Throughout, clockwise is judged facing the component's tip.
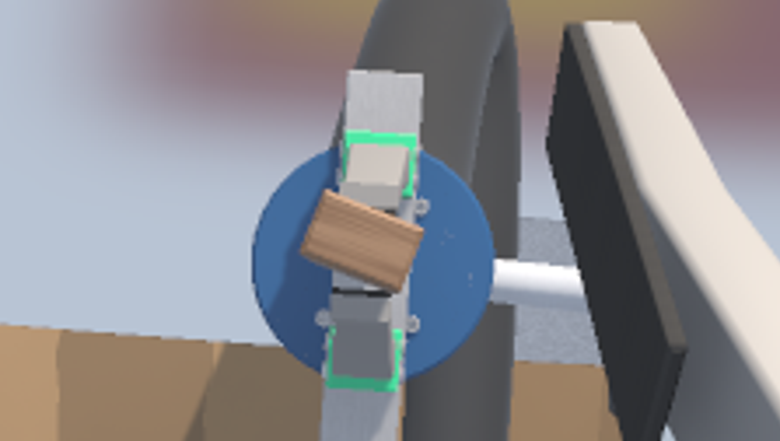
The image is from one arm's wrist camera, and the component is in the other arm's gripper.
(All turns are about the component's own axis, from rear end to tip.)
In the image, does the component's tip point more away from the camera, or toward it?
toward
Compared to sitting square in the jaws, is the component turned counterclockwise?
no
